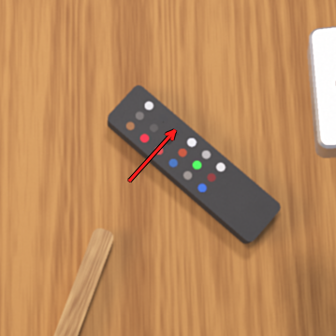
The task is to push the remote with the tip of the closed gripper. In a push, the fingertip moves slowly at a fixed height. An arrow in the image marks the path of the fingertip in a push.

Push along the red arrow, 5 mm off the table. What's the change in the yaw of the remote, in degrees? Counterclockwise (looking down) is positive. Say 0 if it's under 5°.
-30
